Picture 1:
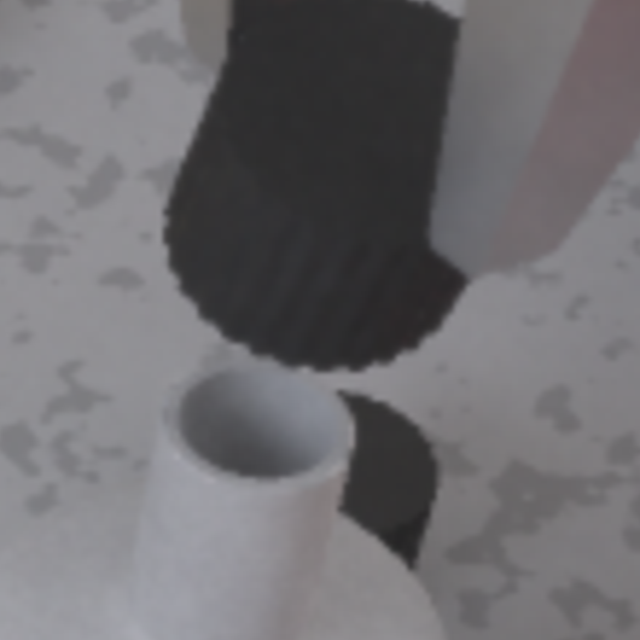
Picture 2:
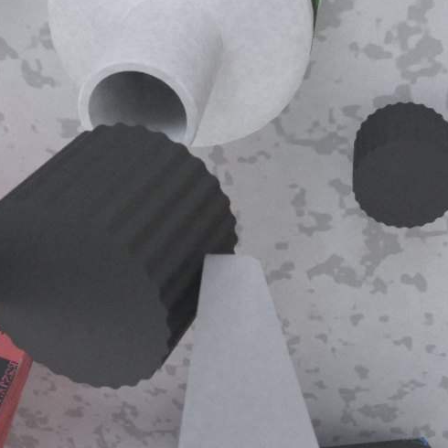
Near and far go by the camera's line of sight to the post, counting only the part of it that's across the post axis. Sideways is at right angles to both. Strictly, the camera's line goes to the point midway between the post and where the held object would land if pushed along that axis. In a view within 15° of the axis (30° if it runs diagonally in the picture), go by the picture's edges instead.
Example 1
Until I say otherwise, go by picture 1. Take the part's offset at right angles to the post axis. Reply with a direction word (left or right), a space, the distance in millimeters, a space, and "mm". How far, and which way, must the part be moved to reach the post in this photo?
left 1 mm
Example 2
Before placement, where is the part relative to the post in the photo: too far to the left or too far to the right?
It's too far to the right.
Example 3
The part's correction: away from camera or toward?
Toward the camera.
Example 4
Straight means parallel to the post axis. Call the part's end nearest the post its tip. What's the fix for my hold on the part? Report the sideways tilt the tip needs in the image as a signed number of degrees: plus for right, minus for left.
9°
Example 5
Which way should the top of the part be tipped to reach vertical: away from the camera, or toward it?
away
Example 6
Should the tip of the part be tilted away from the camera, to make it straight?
No
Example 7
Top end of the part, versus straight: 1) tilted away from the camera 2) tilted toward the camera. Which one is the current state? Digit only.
2
